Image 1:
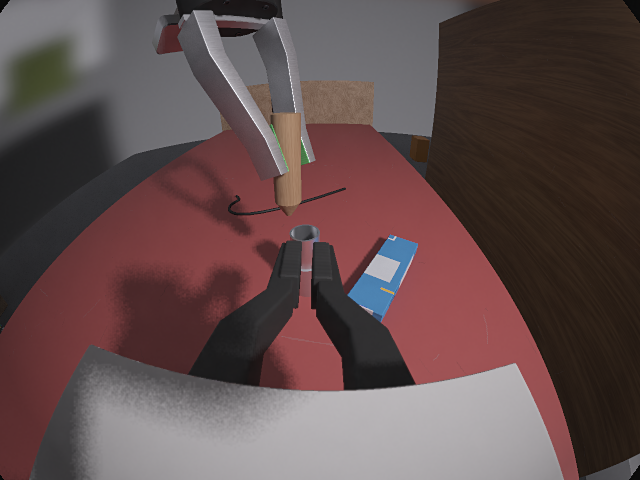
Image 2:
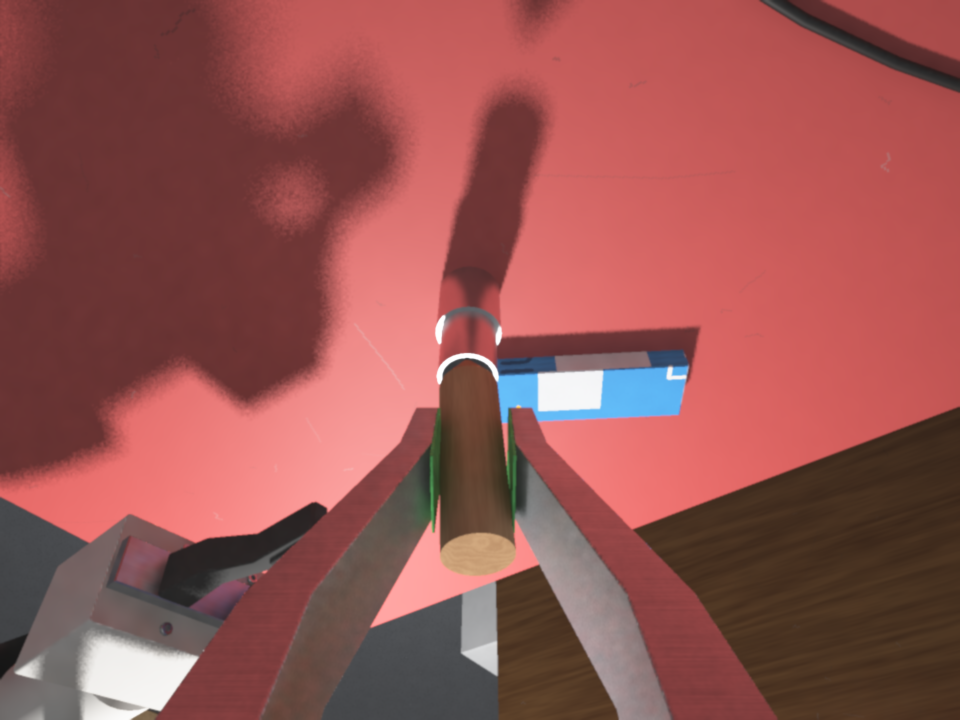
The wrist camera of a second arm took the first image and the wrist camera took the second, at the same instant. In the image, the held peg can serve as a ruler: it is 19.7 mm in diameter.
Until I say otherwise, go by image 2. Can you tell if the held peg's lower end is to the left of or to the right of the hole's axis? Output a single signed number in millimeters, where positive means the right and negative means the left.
0
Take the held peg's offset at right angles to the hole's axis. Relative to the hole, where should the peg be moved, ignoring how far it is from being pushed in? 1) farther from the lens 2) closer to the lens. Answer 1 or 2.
1
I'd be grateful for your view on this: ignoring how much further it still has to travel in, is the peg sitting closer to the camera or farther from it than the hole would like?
closer
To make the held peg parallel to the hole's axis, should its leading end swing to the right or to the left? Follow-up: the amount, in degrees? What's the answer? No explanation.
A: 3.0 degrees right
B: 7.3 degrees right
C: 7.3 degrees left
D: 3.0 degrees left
A
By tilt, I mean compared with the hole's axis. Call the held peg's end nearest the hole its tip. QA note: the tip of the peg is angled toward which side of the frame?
Left
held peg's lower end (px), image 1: [288, 214]
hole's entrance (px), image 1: [304, 232]
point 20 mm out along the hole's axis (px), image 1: [303, 209]
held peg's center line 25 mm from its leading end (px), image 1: [287, 183]
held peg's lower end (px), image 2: [467, 364]
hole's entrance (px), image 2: [467, 377]
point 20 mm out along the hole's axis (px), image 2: [466, 414]
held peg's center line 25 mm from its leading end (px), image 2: [470, 415]
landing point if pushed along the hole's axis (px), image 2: [467, 346]
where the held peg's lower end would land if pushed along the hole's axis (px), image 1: [289, 226]
